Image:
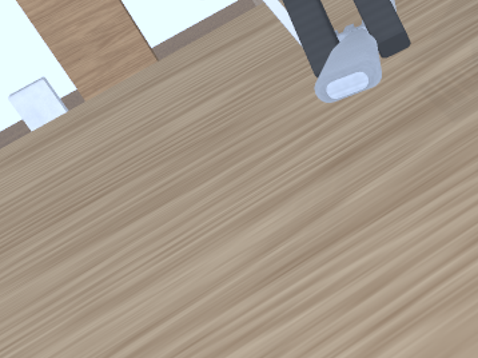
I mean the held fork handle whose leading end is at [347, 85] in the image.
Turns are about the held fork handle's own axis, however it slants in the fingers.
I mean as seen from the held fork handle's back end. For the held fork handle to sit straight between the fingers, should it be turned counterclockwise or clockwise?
clockwise
